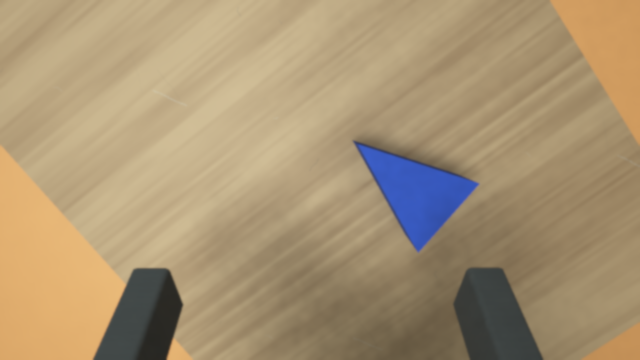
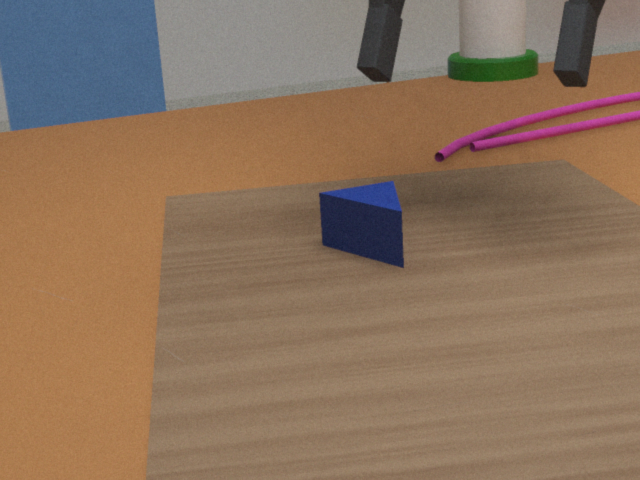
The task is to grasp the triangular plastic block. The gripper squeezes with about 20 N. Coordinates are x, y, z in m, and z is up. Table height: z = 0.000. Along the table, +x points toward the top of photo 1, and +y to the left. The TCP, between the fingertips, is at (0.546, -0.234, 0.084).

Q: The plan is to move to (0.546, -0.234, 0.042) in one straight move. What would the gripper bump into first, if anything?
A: Nothing

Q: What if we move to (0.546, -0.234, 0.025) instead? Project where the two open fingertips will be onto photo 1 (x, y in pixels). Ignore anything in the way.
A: (223, 230) and (412, 230)

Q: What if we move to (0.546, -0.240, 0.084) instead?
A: (199, 287) and (480, 286)

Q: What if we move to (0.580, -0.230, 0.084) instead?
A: (158, 178) and (453, 178)

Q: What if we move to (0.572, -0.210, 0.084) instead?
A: (93, 207) and (385, 207)

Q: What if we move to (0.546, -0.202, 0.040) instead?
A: (139, 241) and (346, 241)

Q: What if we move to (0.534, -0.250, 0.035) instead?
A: (256, 265) and (455, 265)

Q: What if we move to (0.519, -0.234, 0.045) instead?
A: (214, 306) and (421, 306)
